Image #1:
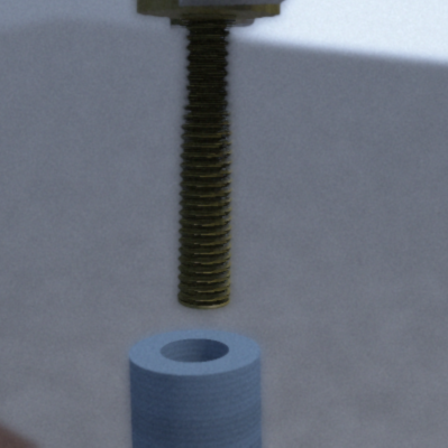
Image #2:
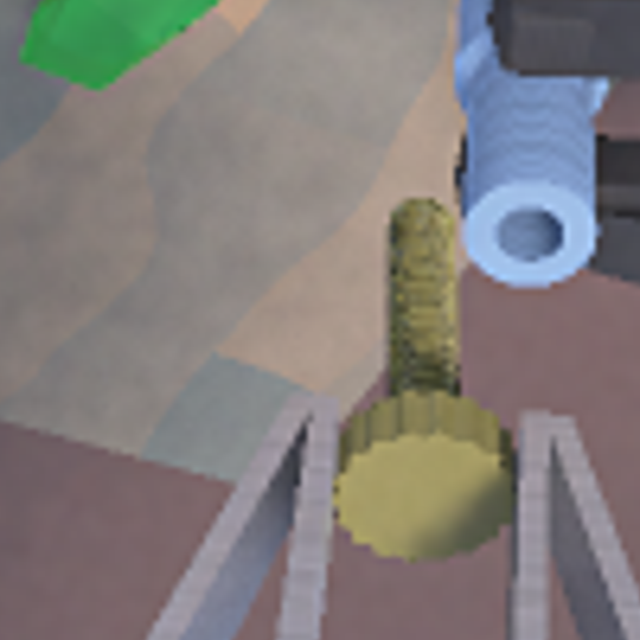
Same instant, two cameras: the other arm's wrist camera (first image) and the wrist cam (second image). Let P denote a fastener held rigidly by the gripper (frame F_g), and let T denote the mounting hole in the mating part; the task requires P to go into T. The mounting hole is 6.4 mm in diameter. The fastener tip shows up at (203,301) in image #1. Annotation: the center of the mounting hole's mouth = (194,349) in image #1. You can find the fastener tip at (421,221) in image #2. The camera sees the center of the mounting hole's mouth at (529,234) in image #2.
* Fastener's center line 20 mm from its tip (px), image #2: (423,373)
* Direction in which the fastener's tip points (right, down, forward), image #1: [-0.01, 0.99, 0.16]
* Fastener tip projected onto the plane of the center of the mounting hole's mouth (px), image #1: (204,316)
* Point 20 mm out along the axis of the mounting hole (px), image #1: (189,133)
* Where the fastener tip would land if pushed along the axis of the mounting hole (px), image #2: (422,210)
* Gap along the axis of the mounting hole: 1.6 mm
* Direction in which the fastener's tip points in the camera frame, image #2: [-0.02, -0.73, 0.68]
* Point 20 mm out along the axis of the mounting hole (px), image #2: (529,389)
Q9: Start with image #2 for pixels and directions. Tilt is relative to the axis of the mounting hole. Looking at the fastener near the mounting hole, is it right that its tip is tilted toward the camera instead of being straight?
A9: No
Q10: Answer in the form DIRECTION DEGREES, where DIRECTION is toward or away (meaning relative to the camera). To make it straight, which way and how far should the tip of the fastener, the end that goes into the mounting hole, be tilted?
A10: toward 2
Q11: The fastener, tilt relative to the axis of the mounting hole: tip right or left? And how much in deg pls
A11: 3° left
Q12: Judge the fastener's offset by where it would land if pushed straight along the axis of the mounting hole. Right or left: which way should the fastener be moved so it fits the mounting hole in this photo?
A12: right
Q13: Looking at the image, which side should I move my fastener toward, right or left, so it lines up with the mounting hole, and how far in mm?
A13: Right, 9.9 mm
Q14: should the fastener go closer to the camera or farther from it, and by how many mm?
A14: farther from the camera, 2.4 mm
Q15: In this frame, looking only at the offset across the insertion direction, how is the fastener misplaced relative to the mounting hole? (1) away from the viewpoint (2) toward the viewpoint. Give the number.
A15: 2
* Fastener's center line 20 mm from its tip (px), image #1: (206,113)
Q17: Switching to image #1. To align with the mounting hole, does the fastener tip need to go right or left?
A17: Left
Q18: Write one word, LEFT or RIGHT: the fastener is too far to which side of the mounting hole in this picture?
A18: RIGHT
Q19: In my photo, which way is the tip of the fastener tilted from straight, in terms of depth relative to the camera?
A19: Away from the camera
